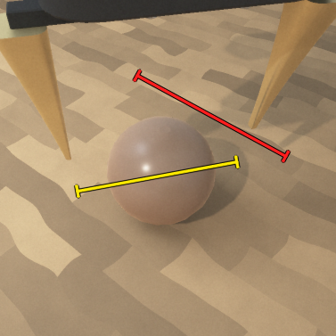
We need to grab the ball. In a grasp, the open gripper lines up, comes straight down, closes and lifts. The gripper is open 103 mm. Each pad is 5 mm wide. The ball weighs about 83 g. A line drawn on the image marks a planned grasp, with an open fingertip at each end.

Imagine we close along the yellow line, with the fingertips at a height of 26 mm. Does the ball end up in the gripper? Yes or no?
Yes
